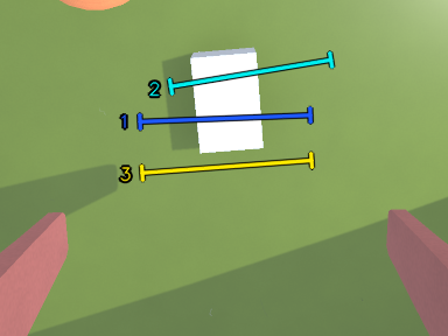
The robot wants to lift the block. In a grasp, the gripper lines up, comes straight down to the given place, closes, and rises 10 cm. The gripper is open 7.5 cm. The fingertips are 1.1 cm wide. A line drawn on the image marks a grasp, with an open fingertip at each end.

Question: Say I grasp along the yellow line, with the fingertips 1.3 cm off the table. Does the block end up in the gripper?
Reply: No
